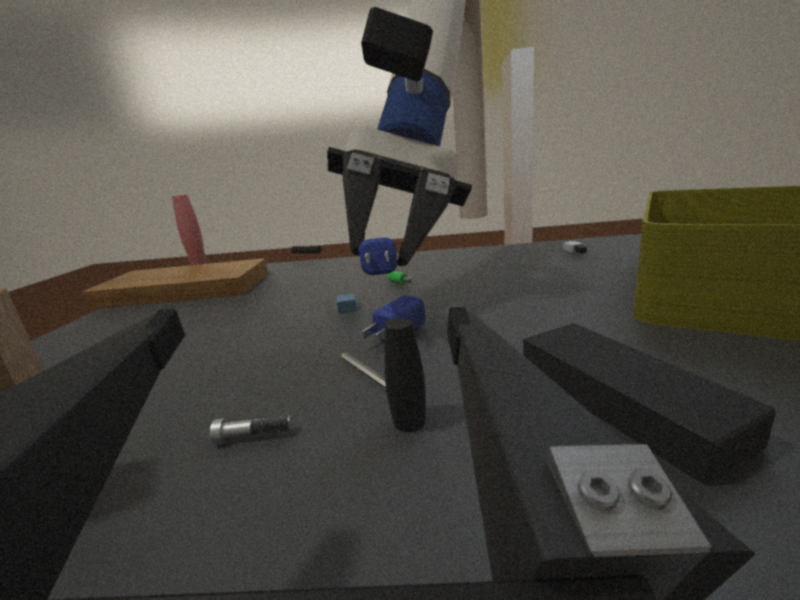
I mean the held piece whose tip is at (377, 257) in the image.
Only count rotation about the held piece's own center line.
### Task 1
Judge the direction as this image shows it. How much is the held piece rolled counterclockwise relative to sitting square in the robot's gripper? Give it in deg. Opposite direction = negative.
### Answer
20
